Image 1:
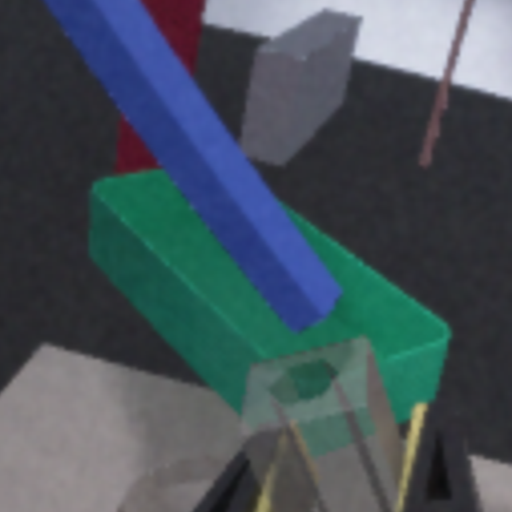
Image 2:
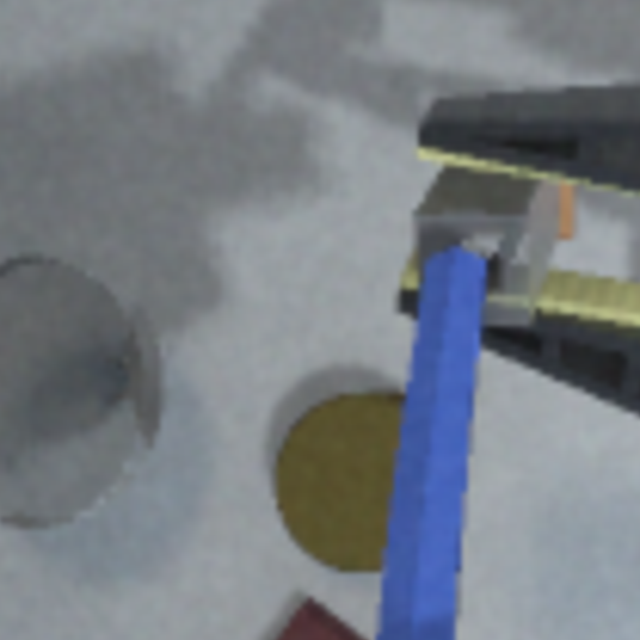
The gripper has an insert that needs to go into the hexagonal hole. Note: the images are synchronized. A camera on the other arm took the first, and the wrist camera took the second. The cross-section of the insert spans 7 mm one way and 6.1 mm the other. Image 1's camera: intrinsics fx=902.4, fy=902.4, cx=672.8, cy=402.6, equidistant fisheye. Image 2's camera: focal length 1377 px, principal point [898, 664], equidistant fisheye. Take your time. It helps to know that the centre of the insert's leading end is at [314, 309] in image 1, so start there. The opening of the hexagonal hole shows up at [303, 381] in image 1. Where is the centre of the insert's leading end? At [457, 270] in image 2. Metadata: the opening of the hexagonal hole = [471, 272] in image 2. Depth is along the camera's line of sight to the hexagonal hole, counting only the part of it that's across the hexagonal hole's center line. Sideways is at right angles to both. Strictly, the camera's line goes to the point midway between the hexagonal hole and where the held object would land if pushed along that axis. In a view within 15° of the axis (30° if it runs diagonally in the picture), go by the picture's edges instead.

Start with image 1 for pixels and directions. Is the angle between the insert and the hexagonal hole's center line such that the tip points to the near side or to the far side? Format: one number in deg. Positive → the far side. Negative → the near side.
0
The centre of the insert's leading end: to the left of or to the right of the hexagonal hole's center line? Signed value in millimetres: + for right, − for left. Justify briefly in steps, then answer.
Tip at [314, 309], hexagonal hole at [303, 381]
Gap along the axis ≈ 7.6 mm
Pushed straight in, it lands at [336, 373]
Its miss has a component of 33.7 px right
Scale that way ≈ 9.89 px/mm
Offset = 33.7 / 9.89 = 3.4 mm
Answer: 3.4
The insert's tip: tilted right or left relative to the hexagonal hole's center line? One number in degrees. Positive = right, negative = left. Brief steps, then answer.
Tip at [314, 309]
30 mm back along its center line: [127, 54]
If it were straight, that would be at [225, 3]
The difference has a component of 108.8 px left
At about 12.15 px/mm, that's 108.8 / 12.15 = 9.0 mm
Its back end leans asin(9.0 / 30) = 17° that way, so its tip points right
Answer: 17
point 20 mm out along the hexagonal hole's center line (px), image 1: [240, 202]
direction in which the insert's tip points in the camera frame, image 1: [0.33, 0.64, 0.70]
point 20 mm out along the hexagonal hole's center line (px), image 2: [435, 355]
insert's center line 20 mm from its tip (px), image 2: [439, 409]
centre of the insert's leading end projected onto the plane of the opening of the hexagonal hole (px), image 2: [470, 242]
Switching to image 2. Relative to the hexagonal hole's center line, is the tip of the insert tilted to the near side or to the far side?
near side
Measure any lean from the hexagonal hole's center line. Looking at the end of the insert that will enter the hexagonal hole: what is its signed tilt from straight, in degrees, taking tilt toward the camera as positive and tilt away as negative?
14°
